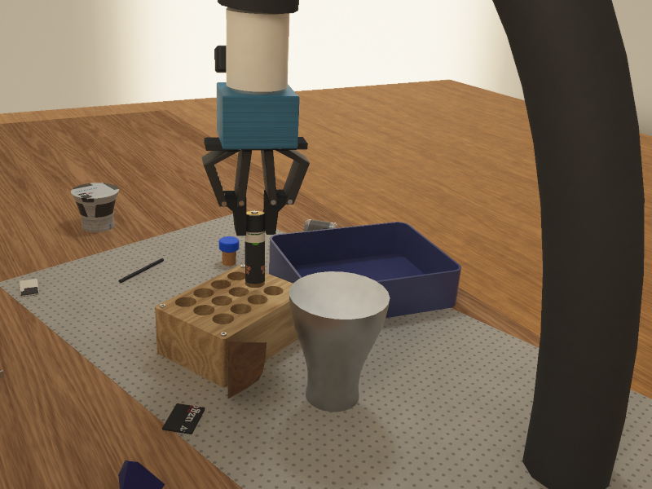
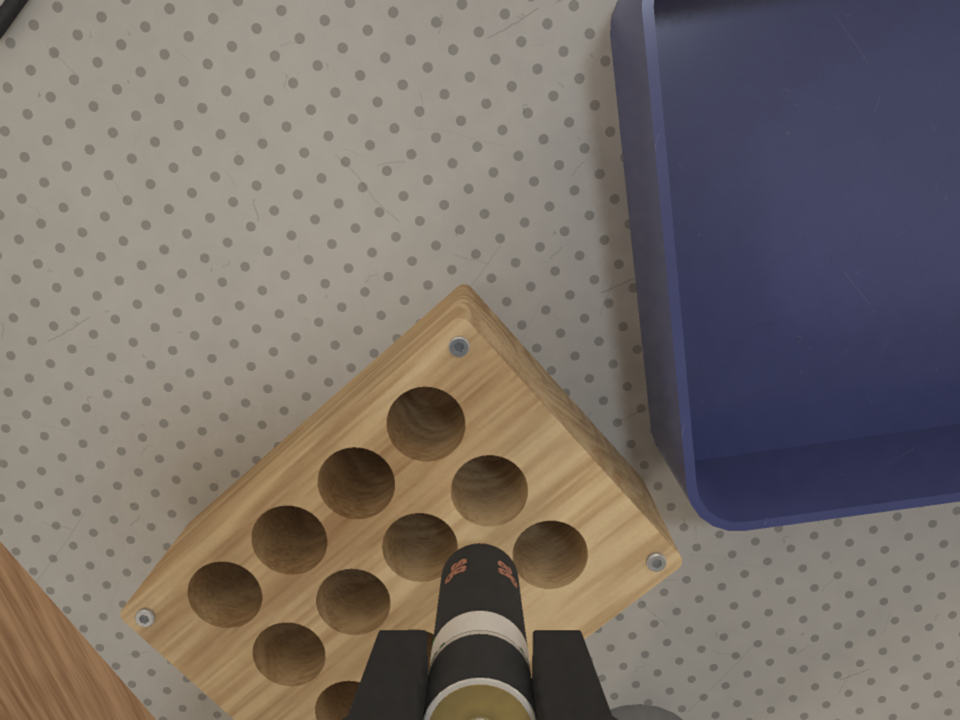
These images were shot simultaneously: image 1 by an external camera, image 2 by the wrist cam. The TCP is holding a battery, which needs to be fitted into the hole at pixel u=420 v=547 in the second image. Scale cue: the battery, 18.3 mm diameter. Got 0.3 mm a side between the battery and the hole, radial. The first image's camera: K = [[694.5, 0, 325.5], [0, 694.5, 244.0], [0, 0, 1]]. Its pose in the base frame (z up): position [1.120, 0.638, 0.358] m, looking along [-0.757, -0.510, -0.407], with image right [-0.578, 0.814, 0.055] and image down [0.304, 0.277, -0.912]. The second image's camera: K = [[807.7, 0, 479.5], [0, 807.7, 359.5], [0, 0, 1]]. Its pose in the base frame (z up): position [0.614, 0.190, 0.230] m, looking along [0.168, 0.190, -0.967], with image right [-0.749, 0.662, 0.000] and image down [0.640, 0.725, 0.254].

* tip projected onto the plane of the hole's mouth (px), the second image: [479, 556]
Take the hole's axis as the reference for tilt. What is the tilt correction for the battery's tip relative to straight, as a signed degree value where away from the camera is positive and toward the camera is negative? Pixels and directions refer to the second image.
-9°
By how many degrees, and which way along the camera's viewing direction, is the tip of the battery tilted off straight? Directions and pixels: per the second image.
9° away from the camera
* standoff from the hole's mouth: 11.5 mm
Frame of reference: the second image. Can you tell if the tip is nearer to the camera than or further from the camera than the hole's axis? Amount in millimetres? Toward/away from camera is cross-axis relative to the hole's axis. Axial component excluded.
further, 1.2 mm
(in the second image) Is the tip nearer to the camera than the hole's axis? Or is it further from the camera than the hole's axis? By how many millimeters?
further, 1.2 mm
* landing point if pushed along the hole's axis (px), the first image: [255, 292]
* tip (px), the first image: [255, 281]
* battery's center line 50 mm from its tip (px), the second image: [479, 687]
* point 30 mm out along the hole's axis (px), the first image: [239, 262]
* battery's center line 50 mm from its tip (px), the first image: [254, 229]
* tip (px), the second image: [479, 580]
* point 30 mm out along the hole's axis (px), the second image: [410, 615]
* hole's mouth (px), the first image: [238, 291]
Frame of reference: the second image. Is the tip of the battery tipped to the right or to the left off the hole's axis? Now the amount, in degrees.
right, 1 degree
